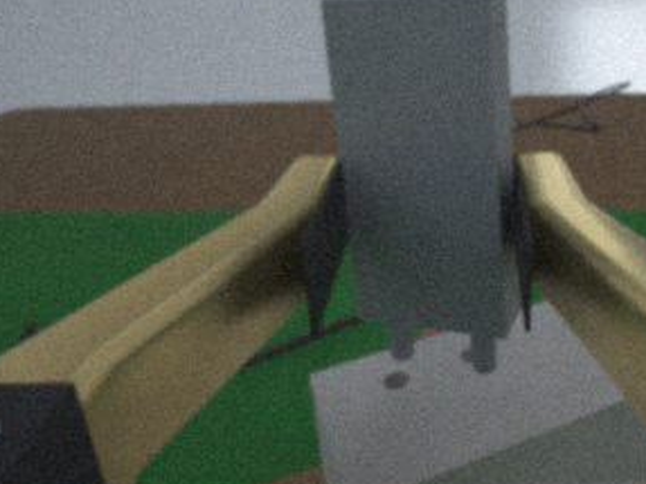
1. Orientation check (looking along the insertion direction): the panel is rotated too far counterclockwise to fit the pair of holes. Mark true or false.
False
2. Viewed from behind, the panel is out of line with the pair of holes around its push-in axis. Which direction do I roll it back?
Counterclockwise
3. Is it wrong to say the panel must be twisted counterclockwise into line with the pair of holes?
No
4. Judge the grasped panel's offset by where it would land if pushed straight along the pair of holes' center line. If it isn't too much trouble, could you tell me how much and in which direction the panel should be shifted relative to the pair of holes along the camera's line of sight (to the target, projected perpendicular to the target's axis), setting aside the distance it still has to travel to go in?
9 mm away from the camera
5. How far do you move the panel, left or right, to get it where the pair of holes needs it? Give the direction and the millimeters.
2 mm left
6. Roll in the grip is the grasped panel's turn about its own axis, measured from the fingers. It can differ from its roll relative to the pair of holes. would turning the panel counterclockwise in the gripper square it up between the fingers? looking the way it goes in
yes
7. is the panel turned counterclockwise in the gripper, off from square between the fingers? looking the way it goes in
no
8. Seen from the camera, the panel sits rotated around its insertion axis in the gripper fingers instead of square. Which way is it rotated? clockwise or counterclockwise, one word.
clockwise
